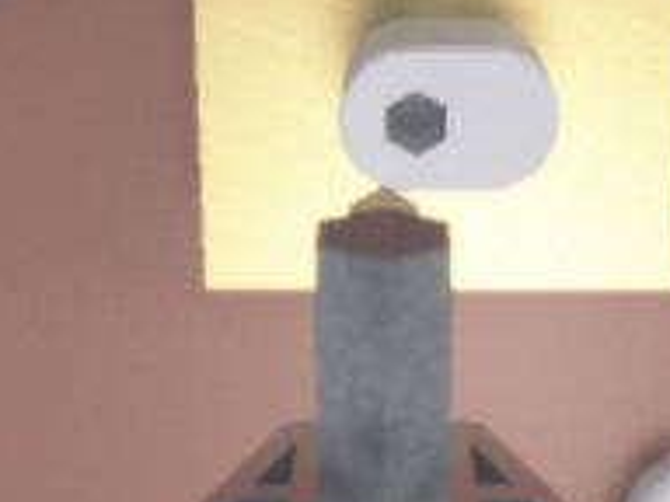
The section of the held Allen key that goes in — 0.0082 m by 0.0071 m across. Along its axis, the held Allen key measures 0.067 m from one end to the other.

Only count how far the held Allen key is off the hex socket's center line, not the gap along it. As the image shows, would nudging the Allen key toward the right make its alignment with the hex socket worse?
No
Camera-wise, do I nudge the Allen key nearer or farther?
farther
